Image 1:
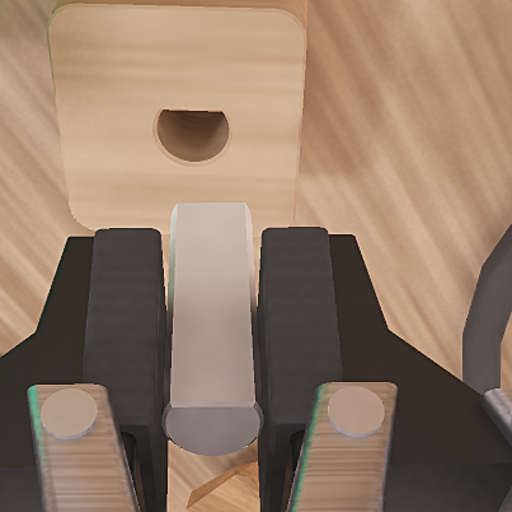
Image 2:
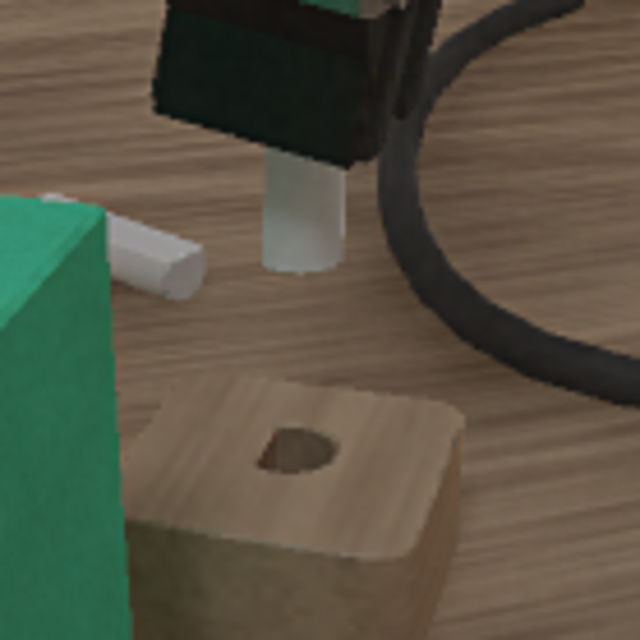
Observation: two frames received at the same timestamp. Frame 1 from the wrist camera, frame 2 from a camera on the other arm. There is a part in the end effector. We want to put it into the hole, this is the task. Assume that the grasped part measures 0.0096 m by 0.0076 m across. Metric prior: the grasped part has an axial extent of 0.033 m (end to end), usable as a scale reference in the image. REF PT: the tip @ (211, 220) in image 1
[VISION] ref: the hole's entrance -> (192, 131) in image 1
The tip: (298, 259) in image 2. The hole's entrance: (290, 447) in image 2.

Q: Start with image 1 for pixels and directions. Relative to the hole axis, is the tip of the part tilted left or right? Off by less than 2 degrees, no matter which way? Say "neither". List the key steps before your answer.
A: Tip at (211, 220)
30 mm back along its center line: (212, 400)
If it were straight, that would be at (188, 400)
The difference has a component of 24.1 px right
At about 10.38 px/mm, that's 24.1 / 10.38 = 2.3 mm
Its back end leans asin(2.3 / 30) = 4° that way, so its tip points left
So: left
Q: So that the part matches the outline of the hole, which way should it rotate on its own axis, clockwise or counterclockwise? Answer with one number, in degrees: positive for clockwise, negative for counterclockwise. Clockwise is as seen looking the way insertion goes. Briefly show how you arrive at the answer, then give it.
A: Across its tip, its midline runs from (171, 220) to (251, 220)
Matched to the hole, that would run from (171, 220) to (251, 220)
So it's rolled about 0°
So: 0
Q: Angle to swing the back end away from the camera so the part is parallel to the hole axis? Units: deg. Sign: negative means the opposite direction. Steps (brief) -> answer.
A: Tip at (211, 220)
30 mm back along its center line: (212, 400)
If it were straight, that would be at (188, 400)
The difference has a component of 3.2 px toward the camera
At about 7.27 px/mm, that's 3.2 / 7.27 = 0.4 mm
Its back end leans asin(0.4 / 30) = 1° that way, so its tip points away from the camera
So: 1
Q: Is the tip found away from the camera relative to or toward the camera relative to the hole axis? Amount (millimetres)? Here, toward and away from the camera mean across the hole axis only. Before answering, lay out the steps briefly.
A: Image 1: tip at (211, 220), hole at (192, 131)
Image 2: tip at (298, 259), hole at (290, 447)
Let g be the gap along the axis, d the offset away from image 1's camera, and s the offset to the right in image 1
s ≈ 4.0 mm
In image 1 it looks 9.6 mm out along the axis: 0.5 g + 0.86 d - 0.03 s = 9.6
In image 2 it looks 19.8 mm out along the axis: 0.86 g - 0.21 d + 0.47 s = 19.8
Solving: g = 20.7 mm, d = -0.7 mm
So: toward, 0.7 mm
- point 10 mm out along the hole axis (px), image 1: (185, 171)
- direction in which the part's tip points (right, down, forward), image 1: [-0.01, -0.69, 0.72]
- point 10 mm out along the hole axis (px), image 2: (290, 366)
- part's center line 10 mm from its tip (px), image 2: (299, 170)
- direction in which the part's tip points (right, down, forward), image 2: [-0.03, 0.95, 0.31]
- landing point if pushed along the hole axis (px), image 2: (298, 428)
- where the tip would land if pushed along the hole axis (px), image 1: (222, 131)
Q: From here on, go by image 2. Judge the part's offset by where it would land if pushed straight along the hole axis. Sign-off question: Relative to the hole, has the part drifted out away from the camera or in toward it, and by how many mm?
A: Out away from the camera, 4.0 mm
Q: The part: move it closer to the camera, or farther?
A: Closer
